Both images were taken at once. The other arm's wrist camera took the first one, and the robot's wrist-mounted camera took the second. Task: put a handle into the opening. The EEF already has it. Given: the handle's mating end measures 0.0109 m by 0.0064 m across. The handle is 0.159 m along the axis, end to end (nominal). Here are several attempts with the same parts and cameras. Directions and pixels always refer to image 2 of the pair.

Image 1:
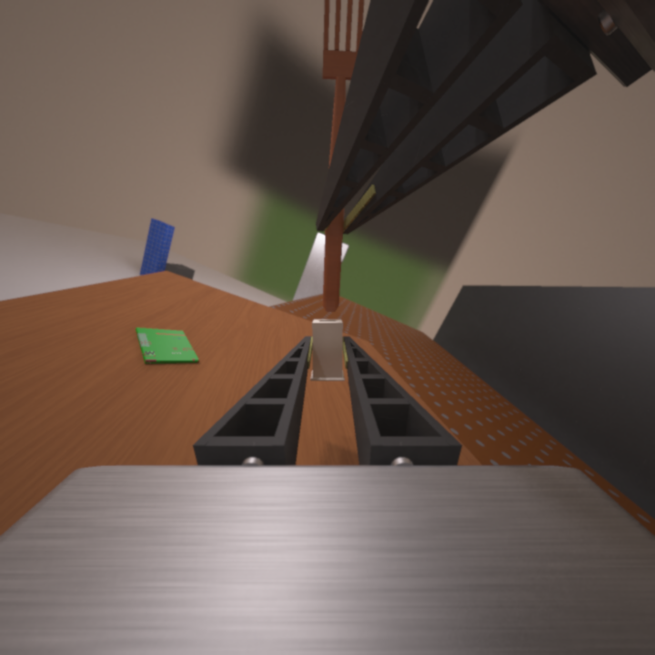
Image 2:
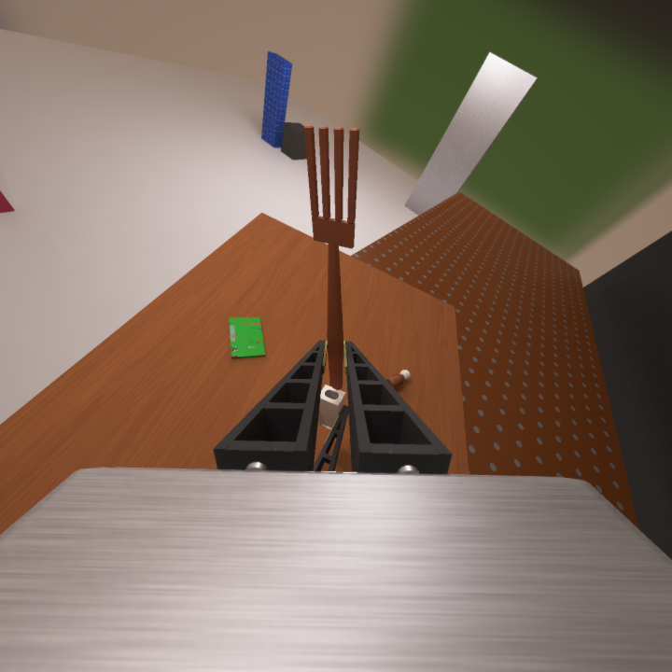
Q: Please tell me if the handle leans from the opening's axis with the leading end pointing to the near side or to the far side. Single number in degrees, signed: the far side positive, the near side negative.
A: 9

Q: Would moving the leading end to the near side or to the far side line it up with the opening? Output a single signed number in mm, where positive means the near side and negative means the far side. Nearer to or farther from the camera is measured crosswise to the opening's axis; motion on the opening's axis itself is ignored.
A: 2.7
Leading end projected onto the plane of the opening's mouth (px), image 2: [336, 392]
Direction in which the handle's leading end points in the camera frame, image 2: [0.01, 0.67, 0.74]
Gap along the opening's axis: 5.9 mm

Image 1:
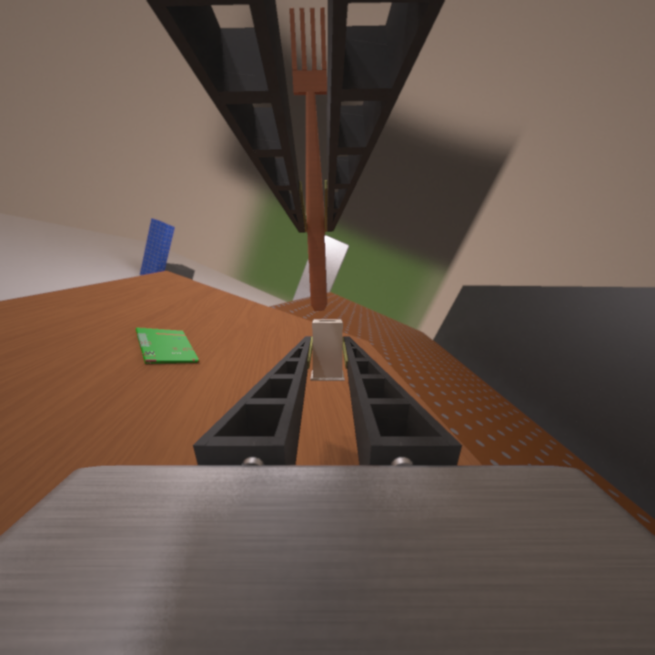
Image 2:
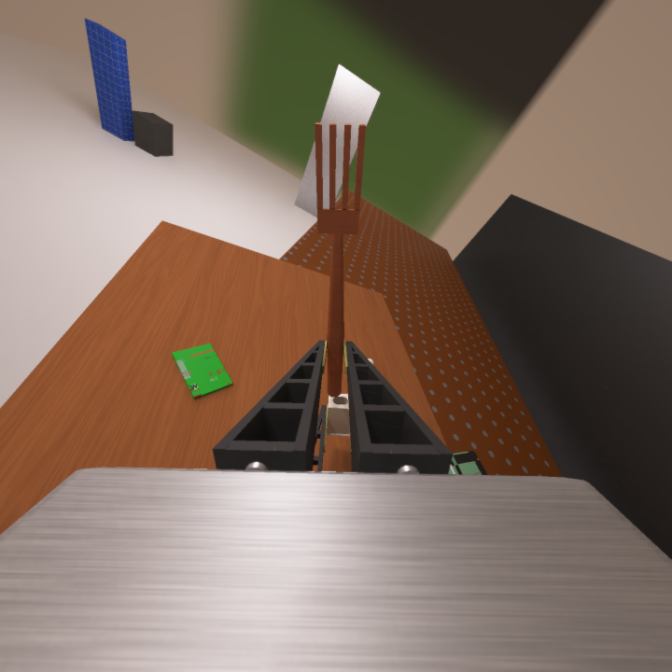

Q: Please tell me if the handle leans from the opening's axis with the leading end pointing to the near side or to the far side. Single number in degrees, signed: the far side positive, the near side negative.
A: 1

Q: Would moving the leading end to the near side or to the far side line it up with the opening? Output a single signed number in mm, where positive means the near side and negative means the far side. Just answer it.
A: -0.7
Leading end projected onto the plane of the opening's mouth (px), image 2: [333, 400]
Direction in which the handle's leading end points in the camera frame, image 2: [-0.02, 0.78, 0.63]
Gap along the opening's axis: 6.7 mm

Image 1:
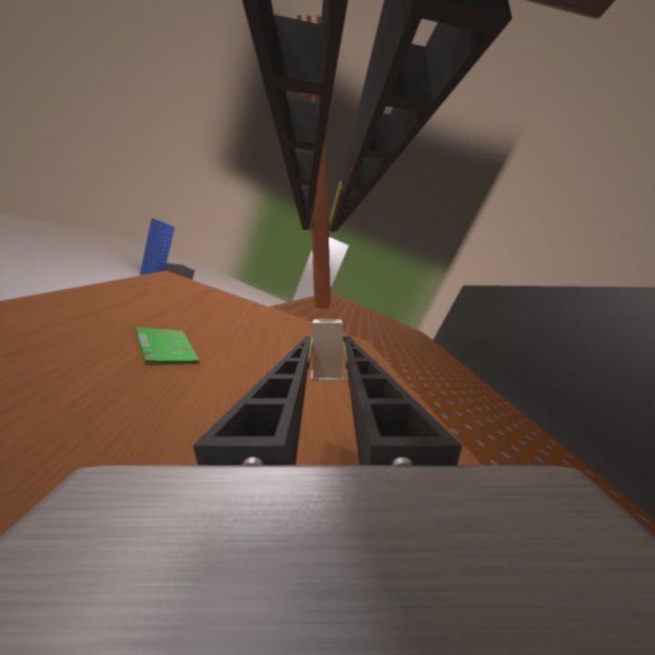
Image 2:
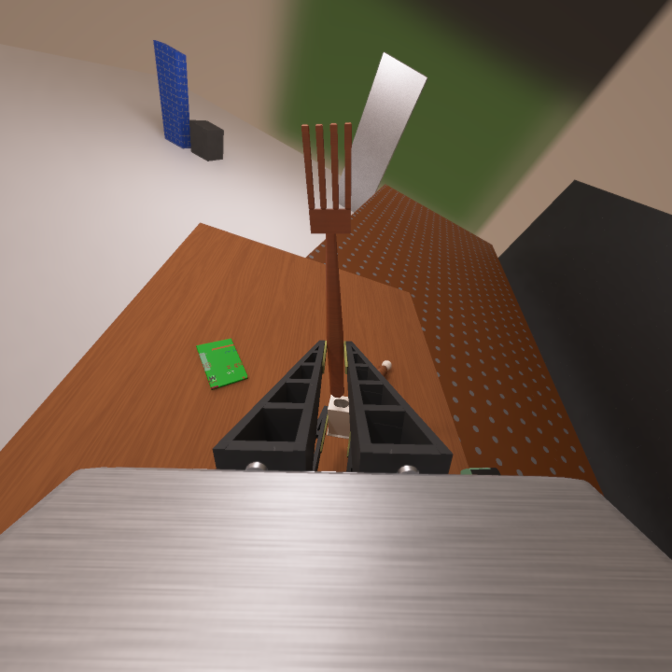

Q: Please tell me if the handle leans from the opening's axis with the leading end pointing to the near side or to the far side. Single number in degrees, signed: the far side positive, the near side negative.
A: 0

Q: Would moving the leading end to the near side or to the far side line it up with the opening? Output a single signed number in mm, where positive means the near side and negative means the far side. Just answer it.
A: 1.2
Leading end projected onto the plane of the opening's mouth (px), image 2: [337, 401]
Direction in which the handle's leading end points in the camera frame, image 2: [0.03, 0.78, 0.62]
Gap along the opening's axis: 8.0 mm

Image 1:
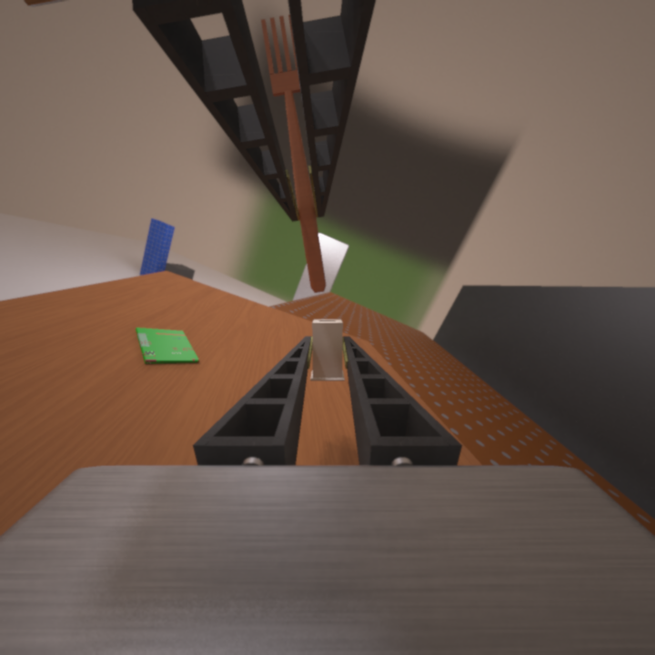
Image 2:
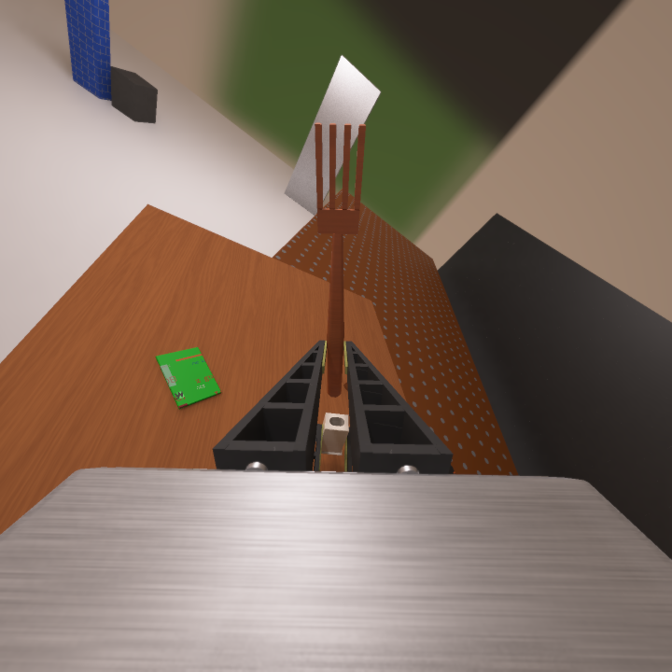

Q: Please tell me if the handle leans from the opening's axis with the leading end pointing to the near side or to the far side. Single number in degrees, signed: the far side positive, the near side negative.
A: 2

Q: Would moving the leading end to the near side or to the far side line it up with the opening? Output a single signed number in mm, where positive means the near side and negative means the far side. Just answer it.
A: 9.4
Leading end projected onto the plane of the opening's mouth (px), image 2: [330, 408]
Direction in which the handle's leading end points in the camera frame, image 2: [-0.02, 0.78, 0.63]
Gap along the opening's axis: 18.3 mm
